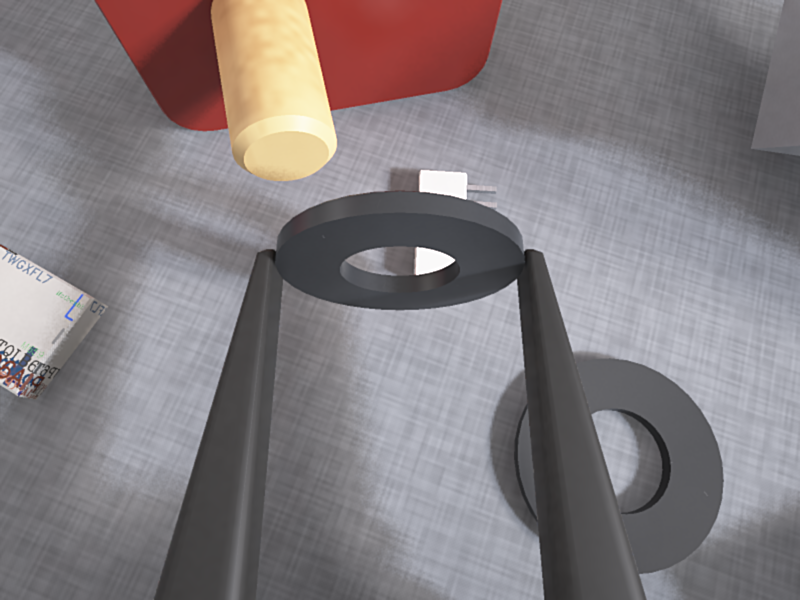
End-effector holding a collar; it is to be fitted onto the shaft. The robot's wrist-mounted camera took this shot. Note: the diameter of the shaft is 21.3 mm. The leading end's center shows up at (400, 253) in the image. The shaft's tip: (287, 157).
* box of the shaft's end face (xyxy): [244, 131, 329, 181]
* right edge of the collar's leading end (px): (520, 252)
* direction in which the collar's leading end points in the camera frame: [0.00, -0.94, 0.33]
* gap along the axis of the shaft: 23.4 mm
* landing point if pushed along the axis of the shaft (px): (375, 156)

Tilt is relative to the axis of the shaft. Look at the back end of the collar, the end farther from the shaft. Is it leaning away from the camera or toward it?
Toward it

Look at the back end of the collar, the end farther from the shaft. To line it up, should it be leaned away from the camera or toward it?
Away

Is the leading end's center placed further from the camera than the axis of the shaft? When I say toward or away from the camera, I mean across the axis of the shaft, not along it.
yes

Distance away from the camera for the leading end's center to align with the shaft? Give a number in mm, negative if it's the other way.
-5.9

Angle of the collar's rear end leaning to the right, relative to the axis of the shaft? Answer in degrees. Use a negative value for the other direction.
-13

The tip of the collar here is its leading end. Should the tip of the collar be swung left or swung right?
It should be swung left.
